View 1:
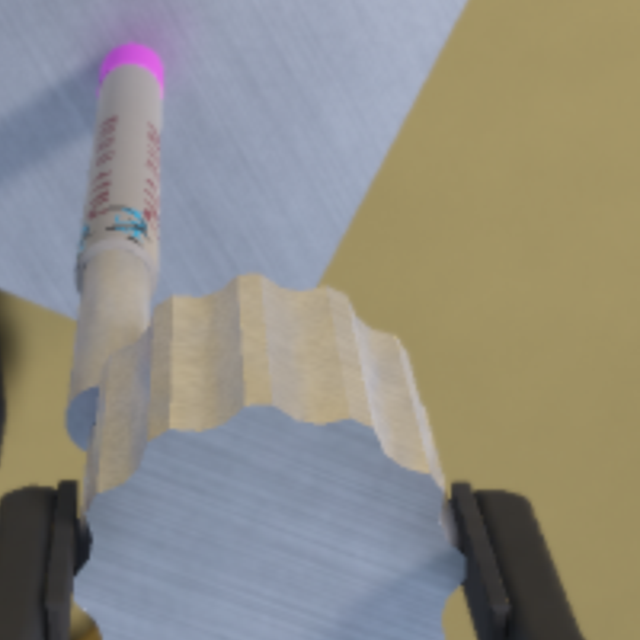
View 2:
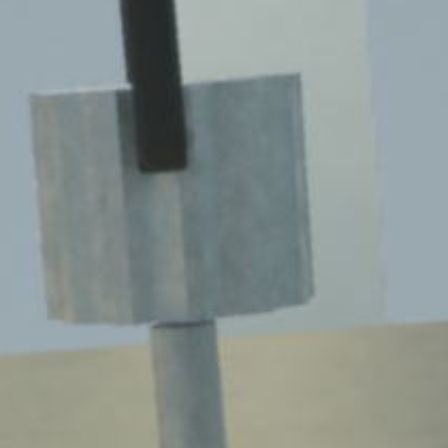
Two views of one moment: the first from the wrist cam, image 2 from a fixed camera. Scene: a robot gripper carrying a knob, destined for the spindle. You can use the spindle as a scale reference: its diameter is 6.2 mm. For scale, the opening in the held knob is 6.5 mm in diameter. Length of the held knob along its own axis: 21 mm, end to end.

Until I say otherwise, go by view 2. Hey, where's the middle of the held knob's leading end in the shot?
(180, 306)
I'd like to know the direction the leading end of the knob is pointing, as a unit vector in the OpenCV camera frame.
[0.08, 0.98, 0.18]
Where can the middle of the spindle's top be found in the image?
(182, 324)
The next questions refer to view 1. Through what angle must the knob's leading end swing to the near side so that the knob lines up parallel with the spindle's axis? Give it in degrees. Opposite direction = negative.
-1
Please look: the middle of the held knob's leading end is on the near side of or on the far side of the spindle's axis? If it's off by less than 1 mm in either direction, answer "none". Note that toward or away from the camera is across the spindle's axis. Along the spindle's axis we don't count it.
none
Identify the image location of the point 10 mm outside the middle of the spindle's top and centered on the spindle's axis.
(100, 484)
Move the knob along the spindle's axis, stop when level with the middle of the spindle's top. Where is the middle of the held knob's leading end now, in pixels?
(257, 426)
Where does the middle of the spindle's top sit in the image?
(105, 421)
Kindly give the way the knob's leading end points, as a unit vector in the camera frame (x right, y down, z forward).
[-0.01, -0.38, 0.92]
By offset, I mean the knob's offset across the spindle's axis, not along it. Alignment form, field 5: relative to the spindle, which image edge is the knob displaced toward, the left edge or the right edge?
Right edge
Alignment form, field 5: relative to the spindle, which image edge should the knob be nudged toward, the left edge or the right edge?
Left edge
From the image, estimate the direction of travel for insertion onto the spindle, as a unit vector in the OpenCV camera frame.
[-0.02, -0.37, 0.93]
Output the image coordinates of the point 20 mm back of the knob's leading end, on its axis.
(268, 568)
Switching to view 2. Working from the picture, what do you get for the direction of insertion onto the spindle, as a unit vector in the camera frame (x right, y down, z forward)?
[0.09, 0.98, 0.16]
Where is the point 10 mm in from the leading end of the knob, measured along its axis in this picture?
(173, 203)
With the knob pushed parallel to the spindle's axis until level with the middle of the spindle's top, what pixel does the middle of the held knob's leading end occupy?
(181, 310)
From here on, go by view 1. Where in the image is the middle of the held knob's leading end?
(257, 428)
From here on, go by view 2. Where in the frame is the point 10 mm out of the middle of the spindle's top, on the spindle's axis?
(172, 214)
